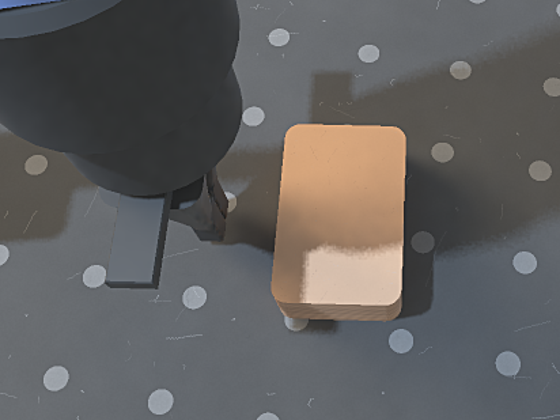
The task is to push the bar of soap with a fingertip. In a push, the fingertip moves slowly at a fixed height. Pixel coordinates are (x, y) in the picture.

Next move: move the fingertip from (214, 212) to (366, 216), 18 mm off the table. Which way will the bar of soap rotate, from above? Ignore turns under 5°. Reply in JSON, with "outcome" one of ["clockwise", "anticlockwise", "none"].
{"outcome": "none"}
